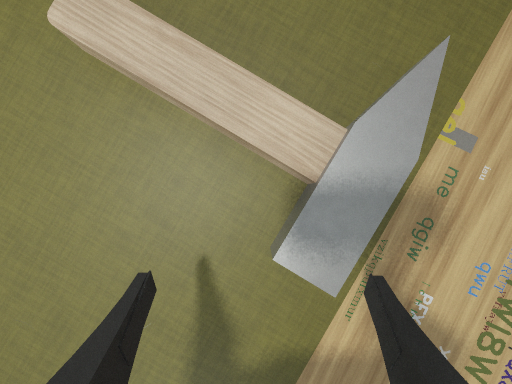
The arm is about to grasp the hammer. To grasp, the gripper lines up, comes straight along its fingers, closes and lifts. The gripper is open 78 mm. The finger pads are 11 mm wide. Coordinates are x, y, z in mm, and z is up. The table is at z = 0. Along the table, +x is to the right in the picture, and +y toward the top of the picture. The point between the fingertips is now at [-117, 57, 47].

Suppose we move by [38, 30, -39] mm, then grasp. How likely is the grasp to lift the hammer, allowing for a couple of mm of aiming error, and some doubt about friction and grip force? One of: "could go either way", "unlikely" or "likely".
likely

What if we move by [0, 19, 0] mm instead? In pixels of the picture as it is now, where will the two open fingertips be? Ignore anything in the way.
[154, 230] and [366, 232]

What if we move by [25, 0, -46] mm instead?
[233, 254] and [382, 256]
